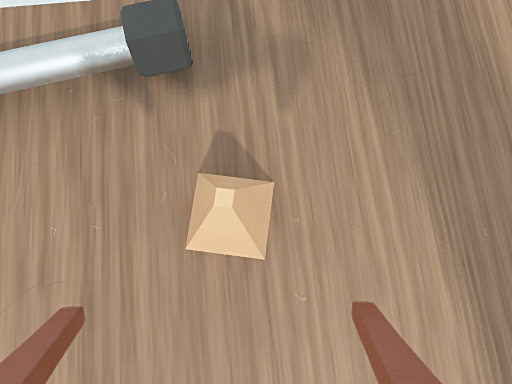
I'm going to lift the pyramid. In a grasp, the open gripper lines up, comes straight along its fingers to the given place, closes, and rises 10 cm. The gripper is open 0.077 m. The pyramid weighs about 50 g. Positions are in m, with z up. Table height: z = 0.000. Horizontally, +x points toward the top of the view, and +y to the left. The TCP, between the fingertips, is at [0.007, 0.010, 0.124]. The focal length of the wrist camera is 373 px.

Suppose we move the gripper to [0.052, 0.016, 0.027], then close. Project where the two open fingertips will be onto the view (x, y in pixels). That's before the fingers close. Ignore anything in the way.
[158, 214] and [293, 212]

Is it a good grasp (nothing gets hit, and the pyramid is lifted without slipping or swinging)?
Yes
